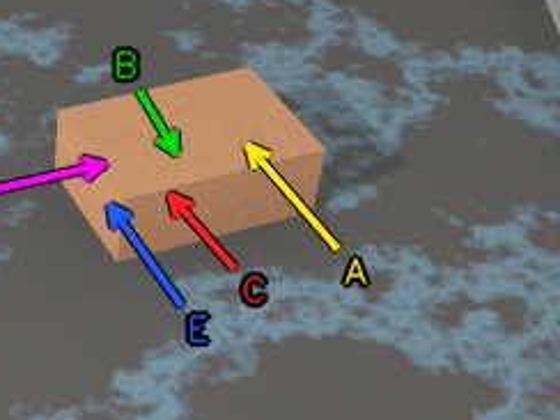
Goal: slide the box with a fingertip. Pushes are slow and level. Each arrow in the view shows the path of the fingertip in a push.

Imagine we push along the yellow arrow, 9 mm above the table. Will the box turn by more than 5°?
Yes
